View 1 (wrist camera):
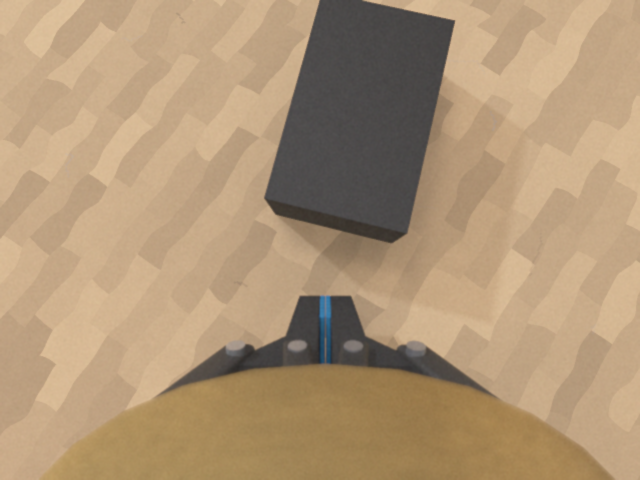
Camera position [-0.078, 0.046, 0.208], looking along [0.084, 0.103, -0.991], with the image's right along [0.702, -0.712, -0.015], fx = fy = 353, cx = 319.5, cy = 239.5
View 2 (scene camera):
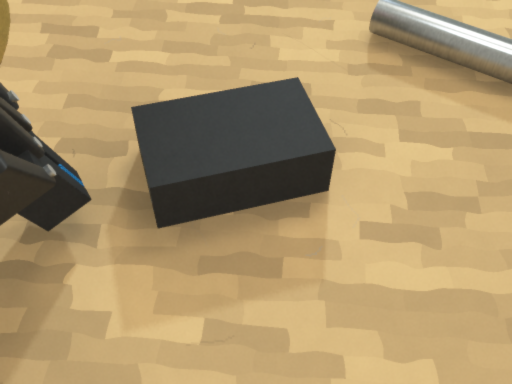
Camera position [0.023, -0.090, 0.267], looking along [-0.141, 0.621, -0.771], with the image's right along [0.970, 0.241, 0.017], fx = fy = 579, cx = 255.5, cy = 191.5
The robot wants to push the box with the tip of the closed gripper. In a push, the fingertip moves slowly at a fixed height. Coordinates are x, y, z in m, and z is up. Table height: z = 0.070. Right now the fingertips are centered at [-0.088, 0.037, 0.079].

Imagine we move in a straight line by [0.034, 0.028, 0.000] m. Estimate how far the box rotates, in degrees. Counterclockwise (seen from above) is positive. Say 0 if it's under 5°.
0

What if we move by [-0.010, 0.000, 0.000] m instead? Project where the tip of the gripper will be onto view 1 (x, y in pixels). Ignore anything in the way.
[306, 343]

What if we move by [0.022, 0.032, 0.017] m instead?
[301, 209]

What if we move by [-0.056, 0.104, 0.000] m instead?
[22, 232]
